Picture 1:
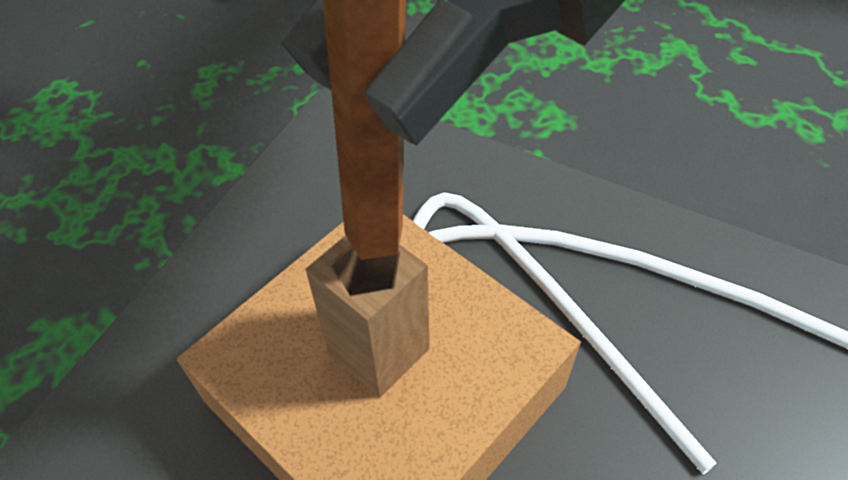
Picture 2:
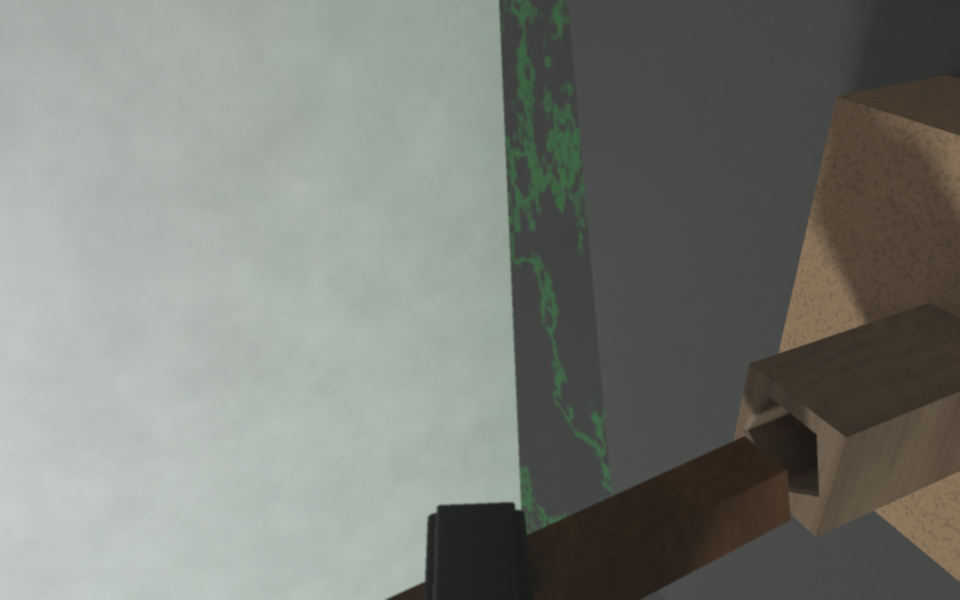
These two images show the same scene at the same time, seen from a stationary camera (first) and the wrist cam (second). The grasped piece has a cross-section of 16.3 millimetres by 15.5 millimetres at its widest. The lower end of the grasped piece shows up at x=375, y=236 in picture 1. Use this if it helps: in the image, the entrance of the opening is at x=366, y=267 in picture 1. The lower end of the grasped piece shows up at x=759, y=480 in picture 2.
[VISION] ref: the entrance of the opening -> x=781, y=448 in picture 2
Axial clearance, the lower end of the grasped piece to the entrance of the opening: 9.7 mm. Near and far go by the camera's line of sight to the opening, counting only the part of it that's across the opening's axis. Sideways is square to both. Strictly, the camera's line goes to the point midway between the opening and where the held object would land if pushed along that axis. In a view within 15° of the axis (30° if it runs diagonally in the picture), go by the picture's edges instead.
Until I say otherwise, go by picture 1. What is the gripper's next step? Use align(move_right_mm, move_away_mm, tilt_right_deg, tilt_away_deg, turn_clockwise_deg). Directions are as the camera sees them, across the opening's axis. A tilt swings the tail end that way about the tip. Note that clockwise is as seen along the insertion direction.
align(-3.6, -2.8, -3, -1, 0)
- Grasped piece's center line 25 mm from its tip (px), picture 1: x=373, y=173
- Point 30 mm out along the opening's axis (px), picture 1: x=356, y=198
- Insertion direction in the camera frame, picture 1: [0.02, 0.58, 0.81]
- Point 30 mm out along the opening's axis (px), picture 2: x=652, y=499
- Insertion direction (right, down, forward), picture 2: [0.91, -0.24, 0.34]
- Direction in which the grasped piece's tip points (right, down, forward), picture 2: [0.89, -0.27, 0.37]
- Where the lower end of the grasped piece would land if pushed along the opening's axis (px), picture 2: x=799, y=463
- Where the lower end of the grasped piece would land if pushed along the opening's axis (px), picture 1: x=377, y=257
